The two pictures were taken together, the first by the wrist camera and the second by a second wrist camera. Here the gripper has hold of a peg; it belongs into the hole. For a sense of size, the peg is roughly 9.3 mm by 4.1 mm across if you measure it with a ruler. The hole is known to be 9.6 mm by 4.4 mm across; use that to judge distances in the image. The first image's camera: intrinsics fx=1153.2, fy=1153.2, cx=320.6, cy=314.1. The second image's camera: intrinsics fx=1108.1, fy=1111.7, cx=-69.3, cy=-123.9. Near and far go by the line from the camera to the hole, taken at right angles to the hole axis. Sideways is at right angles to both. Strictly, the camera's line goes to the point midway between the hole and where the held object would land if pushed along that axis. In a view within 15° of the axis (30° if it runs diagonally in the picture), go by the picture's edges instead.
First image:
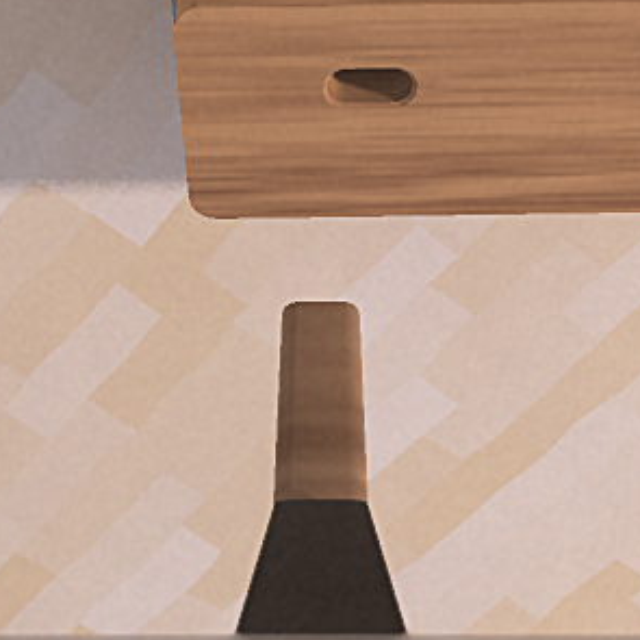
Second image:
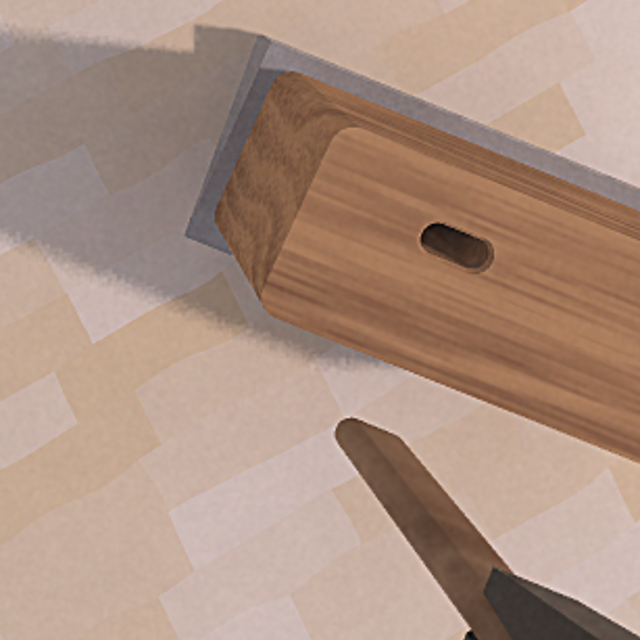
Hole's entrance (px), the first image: (370, 88)
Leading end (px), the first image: (320, 313)
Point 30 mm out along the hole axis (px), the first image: (388, 264)
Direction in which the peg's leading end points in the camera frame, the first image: [0.00, -0.60, 0.80]
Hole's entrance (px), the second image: (456, 247)
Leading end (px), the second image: (369, 440)
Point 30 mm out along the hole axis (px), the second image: (586, 371)
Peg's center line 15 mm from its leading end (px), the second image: (422, 508)
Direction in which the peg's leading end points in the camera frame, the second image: [0.00, 0.00, 1.00]
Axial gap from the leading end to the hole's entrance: 10.2 mm
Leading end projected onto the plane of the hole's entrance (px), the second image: (340, 393)
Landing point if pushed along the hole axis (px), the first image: (318, 257)
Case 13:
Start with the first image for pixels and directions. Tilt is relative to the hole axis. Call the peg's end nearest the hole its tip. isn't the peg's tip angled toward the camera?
no
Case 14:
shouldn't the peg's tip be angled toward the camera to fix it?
yes
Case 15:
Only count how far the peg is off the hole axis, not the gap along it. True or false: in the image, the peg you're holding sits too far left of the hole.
True
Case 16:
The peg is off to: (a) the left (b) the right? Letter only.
a
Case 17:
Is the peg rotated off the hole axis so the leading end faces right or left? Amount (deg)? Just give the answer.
1.1° right
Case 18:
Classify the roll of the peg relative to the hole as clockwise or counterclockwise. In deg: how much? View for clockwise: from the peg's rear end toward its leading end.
0.0°
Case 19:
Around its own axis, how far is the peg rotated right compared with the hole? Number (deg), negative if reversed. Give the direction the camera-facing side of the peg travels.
0.0
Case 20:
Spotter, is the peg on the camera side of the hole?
No
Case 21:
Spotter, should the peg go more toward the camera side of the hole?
Yes
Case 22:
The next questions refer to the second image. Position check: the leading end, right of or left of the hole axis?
Left
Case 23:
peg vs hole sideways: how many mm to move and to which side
24.2 mm, right
